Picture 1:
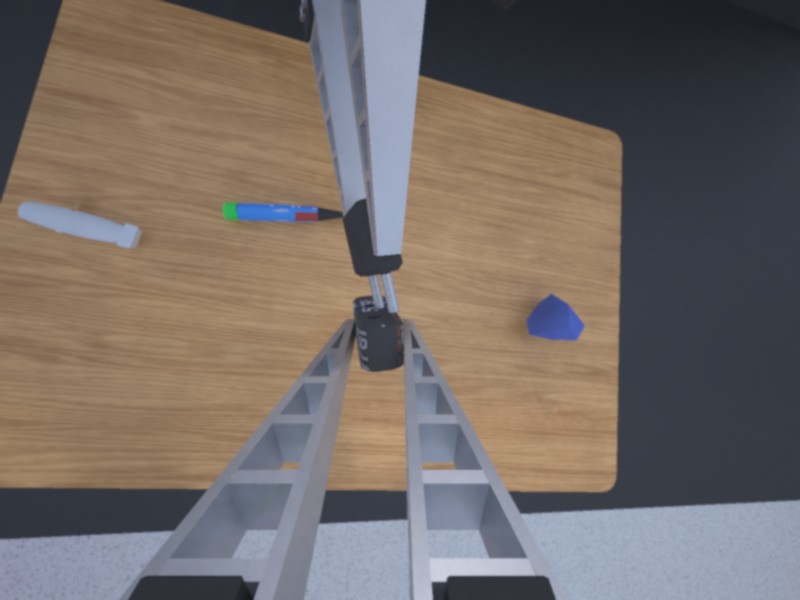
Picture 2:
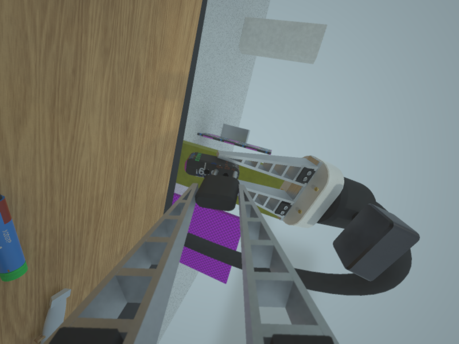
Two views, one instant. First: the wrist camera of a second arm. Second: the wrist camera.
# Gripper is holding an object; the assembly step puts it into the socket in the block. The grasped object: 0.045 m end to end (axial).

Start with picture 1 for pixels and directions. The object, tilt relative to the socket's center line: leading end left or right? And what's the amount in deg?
Right, 9.1 degrees
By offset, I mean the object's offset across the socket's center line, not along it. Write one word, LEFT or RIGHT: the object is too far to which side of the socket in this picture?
RIGHT
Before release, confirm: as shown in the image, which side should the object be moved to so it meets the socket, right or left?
Left
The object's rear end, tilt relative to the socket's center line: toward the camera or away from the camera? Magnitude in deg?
Away, 7.3 degrees
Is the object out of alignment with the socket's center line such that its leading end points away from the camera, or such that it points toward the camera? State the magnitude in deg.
Toward, 7.3 degrees
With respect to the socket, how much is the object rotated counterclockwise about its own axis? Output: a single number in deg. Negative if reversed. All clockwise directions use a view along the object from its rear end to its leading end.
+11.0
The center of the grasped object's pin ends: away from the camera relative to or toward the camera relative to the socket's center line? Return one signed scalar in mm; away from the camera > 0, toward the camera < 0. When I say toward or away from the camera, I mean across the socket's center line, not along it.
-8.0
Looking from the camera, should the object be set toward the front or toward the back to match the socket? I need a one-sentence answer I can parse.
It should be set toward the back.
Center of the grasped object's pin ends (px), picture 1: (386, 310)
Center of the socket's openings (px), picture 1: (372, 310)
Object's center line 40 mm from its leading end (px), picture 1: (365, 217)
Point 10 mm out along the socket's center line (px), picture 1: (370, 289)
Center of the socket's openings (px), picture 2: (216, 173)
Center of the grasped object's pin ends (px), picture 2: (225, 171)
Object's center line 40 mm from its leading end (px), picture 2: (215, 199)
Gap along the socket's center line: 2.1 mm
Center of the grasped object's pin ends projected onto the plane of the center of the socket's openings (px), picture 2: (225, 170)
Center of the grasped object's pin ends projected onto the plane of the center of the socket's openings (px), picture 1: (386, 314)
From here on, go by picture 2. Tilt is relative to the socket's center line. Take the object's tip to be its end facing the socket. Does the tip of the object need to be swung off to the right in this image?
No.
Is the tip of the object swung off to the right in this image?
Yes.
